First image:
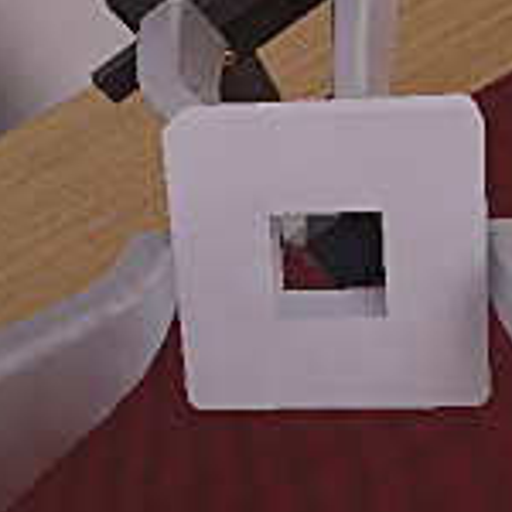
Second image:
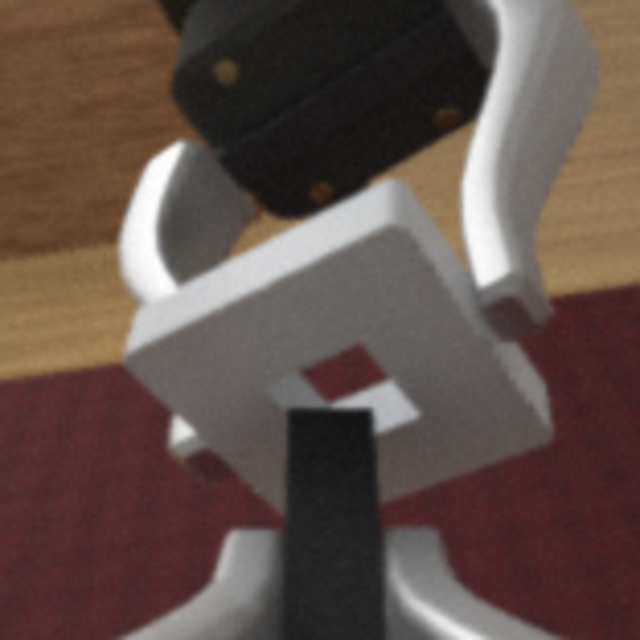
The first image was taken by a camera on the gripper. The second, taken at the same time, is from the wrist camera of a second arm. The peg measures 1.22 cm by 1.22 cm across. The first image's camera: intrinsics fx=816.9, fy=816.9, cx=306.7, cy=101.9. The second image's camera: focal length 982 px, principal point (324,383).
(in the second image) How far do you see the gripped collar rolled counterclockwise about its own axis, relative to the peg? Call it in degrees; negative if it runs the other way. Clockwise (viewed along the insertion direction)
-32
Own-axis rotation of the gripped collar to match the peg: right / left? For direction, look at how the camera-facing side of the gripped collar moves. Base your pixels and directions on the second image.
Right
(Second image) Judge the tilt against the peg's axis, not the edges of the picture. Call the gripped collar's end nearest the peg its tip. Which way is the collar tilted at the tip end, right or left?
Left
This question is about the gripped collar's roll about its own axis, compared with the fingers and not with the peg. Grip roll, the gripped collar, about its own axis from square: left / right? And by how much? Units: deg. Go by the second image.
Right, 1°
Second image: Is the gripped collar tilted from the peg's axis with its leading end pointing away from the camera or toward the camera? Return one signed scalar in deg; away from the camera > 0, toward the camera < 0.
1
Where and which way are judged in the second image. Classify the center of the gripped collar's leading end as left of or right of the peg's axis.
Right
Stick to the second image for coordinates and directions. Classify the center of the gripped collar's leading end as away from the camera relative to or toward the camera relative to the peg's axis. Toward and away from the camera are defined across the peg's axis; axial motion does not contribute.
Toward
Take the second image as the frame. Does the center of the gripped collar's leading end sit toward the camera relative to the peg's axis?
Yes
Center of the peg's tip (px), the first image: (356,252)
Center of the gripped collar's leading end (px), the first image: (331,241)
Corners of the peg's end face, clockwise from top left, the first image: (304,243), (365,202), (407,260), (347,300)
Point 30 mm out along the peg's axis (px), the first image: (365,336)
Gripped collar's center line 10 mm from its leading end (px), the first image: (328,265)
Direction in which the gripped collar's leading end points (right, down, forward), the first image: [0.08, -0.20, 0.98]
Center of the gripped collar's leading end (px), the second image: (341,401)
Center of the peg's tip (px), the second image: (331,437)
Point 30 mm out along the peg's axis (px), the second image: (329,310)
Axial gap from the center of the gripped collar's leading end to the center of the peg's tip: 3 mm
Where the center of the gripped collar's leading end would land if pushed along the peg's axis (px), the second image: (342,414)
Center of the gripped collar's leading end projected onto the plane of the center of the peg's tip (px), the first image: (331,235)
